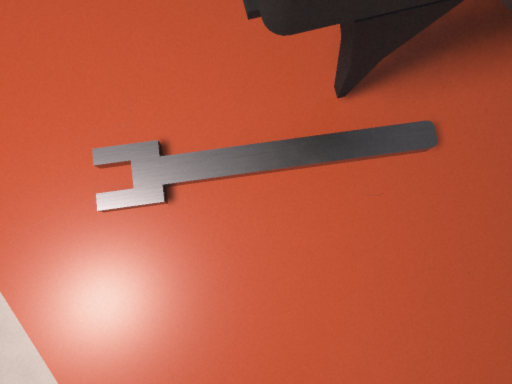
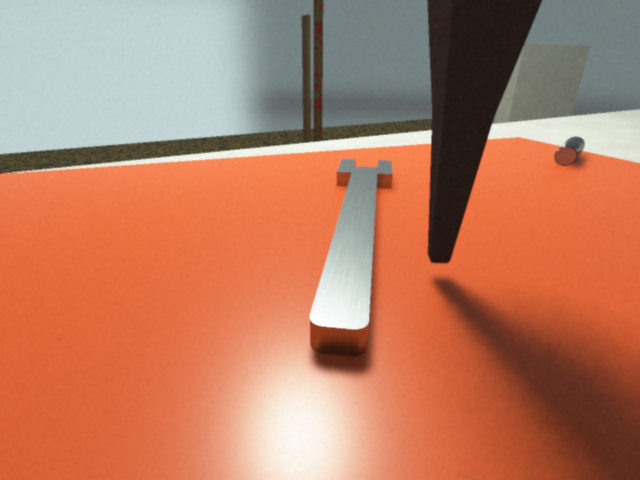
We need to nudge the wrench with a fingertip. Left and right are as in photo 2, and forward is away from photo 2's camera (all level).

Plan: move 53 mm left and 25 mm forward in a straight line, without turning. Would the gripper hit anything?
Yes
